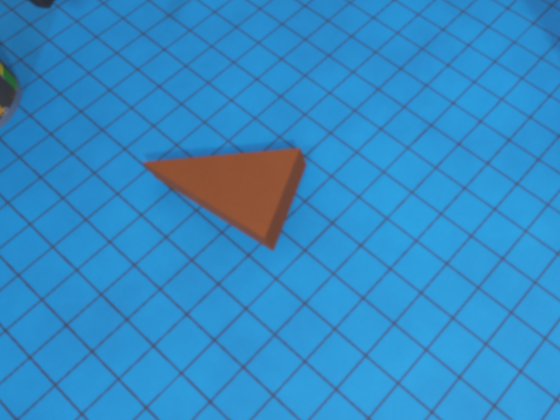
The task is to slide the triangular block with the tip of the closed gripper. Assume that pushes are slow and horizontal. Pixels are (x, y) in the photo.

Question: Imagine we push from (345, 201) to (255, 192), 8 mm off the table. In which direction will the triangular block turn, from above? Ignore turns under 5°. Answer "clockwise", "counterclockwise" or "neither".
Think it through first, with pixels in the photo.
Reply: In the photo, it goes mostly left.
The center of mass is at (240, 189).
The push's line passes through the center of mass.
Pushing left, through the center of mass, slides it with almost no turn.
Answer: neither
